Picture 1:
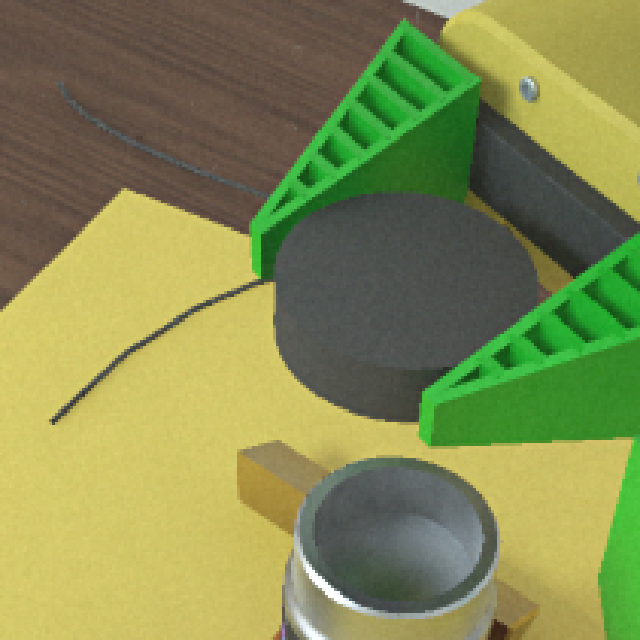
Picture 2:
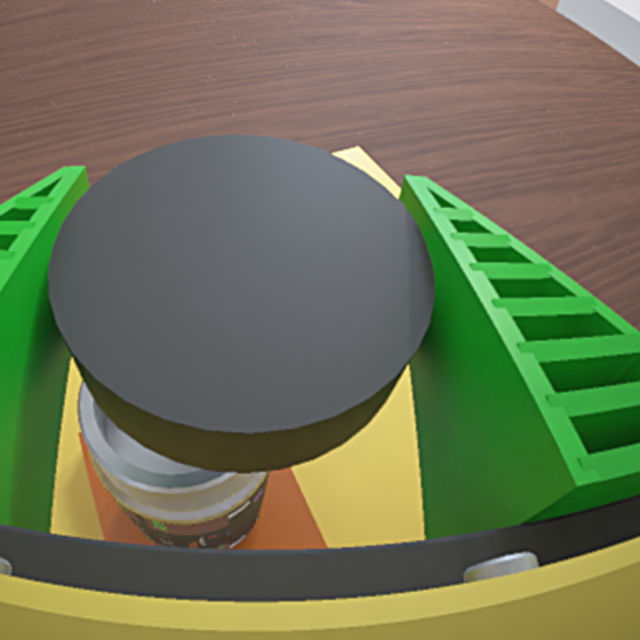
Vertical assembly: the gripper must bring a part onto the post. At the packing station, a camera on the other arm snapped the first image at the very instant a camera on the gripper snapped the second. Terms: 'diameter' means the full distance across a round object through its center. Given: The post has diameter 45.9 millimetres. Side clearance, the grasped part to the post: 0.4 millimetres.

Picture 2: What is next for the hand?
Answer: Shift the part 14 mm left and 9 mm to the far side. Then push it straight on.
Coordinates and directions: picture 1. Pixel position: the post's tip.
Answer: (398, 531)
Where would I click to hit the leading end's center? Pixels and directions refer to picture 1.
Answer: (400, 330)
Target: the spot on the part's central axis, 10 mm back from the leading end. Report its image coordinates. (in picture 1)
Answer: (404, 292)
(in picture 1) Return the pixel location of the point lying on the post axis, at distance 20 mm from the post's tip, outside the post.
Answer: (407, 472)
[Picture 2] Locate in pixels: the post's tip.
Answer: (173, 397)
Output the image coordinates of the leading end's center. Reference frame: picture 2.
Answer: (240, 310)
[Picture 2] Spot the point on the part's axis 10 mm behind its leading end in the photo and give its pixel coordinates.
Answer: (242, 267)
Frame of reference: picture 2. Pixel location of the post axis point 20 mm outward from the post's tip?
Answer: (164, 352)
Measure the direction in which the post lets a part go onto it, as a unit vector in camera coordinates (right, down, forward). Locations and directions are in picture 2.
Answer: [-0.06, 0.69, 0.72]
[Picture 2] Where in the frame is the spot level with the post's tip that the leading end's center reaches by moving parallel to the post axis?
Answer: (236, 426)
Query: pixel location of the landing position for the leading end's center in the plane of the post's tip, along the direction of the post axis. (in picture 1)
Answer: (382, 476)
